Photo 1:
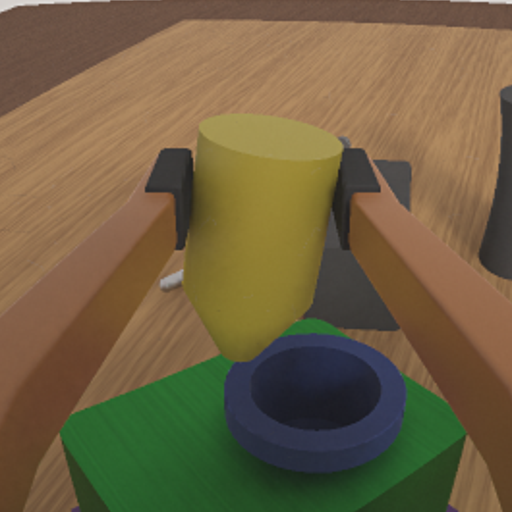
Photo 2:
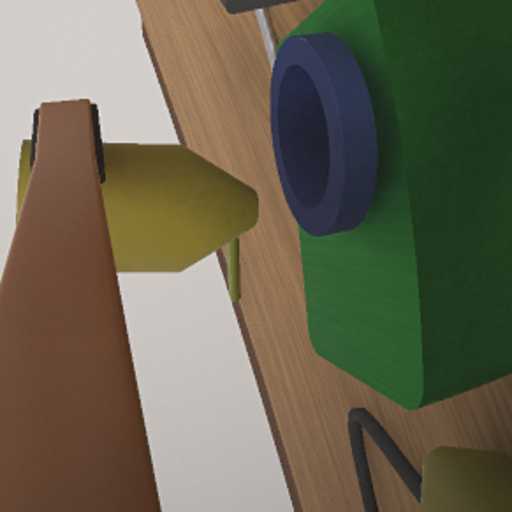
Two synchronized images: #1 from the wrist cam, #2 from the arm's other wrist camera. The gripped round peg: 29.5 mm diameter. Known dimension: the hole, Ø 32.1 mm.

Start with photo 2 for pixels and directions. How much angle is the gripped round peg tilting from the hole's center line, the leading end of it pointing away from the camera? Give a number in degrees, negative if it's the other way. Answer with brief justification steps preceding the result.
If it were straight, the gripped round peg would be seen about 75° from end-on
It's seen about 72° from end-on
Its rear end leans 75 - 72 = 3° nearer to the camera, so its leading end points further from the camera
So: 3
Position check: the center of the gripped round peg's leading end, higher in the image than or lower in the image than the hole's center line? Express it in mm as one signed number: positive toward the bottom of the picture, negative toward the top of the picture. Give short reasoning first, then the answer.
Leading end at [252, 208], hole at [300, 137]
Gap along the axis ≈ 9.9 mm
Pushed straight in, it lands at [292, 201]
Its miss has a component of 62.2 px toward the bottom of the picture
Scale that way ≈ 4.37 px/mm
Offset = 62.2 / 4.37 = 14.2 mm
So: 14.2
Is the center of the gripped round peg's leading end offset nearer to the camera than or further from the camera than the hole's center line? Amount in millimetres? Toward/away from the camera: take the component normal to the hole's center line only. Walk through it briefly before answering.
Photo 2: leading end at [252, 208], hole at [300, 137]
Photo 1: leading end at [238, 350], hole at [315, 385]
Let g be the gap along the axis, d the offset away from photo 2's camera, and s the offset downward in photo 2
s ≈ 14.2 mm
In photo 2 it looks 13.1 mm out along the axis: 0.94 g + 0.34 d - 0.02 s = 13.1
In photo 1 it looks -18.6 mm across the axis (right is positive): -0.67 d - 0.74 s = -18.6
Solving: g = 9.9 mm, d = 12.1 mm
So: further, 12.1 mm
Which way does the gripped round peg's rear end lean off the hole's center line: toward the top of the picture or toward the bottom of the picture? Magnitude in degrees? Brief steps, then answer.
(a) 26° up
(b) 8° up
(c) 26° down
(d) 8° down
Leading end at [252, 208]
50 mm back along its center line: [36, 205]
If it were straight, that would be at [38, 234]
The difference has a component of 29.4 px toward the top of the picture
At about 4.38 px/mm, that's 29.4 / 4.38 = 6.7 mm
Its rear end leans asin(6.7 / 50) = 8° that way, so its leading end points toward the bottom of the picture
So: b
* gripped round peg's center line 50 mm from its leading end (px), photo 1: [268, 151]
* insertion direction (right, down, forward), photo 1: [0.00, 0.92, 0.38]
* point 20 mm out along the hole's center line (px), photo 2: [213, 149]
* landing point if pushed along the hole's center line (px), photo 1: [239, 382]
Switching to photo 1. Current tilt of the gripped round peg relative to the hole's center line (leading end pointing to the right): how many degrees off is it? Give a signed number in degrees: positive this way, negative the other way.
-8
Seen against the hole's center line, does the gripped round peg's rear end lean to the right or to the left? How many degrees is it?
right, 8°
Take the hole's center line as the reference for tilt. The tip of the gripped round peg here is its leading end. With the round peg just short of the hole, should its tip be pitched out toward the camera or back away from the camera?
Back away from the camera
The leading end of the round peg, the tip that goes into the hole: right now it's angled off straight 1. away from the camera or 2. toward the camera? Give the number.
2
